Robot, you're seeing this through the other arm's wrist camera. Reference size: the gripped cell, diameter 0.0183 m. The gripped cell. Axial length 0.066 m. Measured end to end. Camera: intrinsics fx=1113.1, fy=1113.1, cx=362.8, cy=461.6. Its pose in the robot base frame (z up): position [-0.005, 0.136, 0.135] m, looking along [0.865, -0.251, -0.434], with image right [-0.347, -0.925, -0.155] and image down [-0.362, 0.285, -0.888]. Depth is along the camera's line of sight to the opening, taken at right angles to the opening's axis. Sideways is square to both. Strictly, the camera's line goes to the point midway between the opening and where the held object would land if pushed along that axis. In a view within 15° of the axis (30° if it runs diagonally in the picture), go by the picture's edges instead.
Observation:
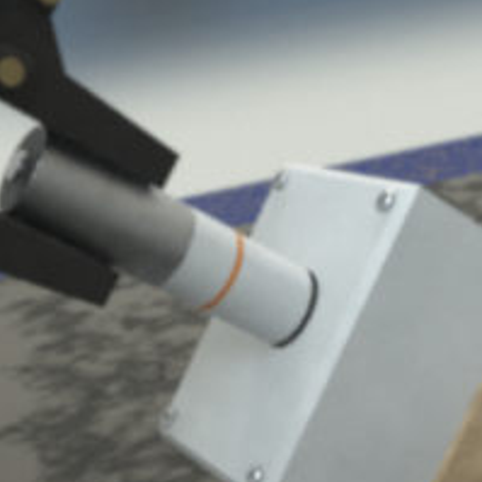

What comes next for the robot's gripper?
It's lined up and straight, so slide it straight in.

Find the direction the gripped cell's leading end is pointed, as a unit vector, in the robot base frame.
[0.15, -0.74, -0.66]

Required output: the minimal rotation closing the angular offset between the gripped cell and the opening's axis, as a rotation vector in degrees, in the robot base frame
[0, 0, 0]
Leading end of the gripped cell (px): [286, 306]
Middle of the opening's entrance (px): [290, 309]
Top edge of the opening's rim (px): [310, 270]
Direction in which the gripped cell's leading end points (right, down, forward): [0.73, 0.32, 0.60]
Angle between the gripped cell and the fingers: 12°
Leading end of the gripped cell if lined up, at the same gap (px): [285, 306]
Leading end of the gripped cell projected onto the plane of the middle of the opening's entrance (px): [291, 308]
